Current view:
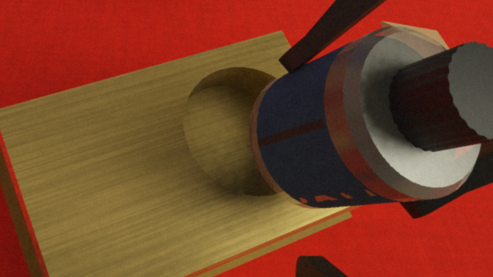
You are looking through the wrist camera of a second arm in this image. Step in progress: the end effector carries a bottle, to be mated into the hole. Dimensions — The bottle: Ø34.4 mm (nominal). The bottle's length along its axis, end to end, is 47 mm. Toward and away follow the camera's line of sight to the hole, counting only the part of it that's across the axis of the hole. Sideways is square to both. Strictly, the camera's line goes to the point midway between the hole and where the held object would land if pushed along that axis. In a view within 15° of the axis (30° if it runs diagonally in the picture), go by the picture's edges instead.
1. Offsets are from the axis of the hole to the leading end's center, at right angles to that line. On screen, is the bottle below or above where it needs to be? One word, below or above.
below
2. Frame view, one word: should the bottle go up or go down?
up
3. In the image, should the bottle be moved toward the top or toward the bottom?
Top
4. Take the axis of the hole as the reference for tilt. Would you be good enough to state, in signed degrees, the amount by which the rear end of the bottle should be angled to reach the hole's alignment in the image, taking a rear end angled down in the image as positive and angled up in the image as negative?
-13°
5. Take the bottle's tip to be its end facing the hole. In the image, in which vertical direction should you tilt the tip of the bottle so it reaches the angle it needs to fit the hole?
Down
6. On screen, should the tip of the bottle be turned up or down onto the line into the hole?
down
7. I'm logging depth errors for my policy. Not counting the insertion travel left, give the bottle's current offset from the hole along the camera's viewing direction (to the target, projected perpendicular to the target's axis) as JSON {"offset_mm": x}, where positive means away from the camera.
{"offset_mm": 2.6}
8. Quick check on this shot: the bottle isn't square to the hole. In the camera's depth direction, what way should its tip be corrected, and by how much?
Away from the camera, 2°
